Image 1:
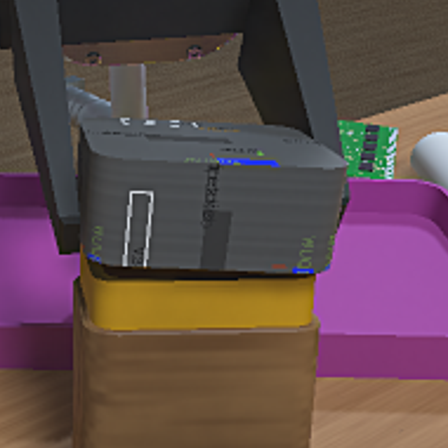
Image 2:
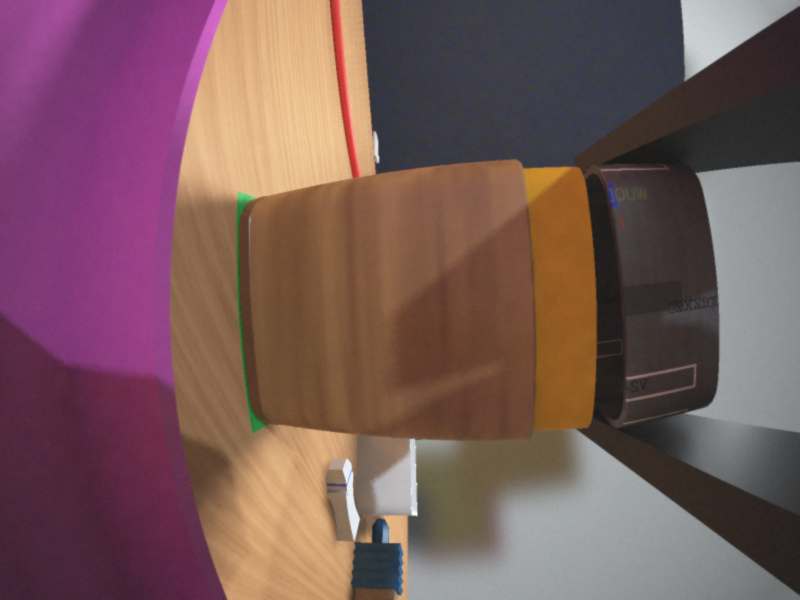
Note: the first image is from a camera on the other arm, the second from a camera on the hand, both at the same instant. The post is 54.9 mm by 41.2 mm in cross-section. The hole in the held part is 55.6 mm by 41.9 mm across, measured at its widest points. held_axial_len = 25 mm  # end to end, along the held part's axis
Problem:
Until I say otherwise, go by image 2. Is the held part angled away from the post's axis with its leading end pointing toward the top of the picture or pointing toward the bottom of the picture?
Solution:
Down
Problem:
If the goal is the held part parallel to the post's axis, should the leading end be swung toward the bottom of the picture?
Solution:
No
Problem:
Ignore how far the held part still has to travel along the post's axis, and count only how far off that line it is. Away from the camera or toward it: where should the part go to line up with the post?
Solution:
Toward it
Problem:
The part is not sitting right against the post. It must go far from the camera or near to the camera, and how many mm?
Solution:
Near to the camera, by 4.1 mm.
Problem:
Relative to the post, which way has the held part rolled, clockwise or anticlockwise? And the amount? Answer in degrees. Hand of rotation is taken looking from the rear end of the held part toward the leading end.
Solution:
0°
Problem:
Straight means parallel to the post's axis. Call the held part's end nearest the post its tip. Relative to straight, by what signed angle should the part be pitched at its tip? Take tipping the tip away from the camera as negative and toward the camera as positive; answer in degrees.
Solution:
-3°
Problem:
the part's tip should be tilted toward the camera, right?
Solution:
no
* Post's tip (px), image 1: (190, 253)
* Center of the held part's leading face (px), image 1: (193, 237)
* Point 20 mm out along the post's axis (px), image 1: (193, 179)
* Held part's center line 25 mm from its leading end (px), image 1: (204, 141)
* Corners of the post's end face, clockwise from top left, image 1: (78, 233), (271, 229), (323, 278), (93, 282)
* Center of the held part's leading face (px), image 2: (589, 297)
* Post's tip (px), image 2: (572, 297)
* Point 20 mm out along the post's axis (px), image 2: (643, 293)
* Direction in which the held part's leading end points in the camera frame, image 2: [-0.97, 0.11, 0.22]
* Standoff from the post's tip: 5.6 mm
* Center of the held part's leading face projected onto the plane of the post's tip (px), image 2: (568, 298)
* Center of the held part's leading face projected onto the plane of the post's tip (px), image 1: (192, 258)
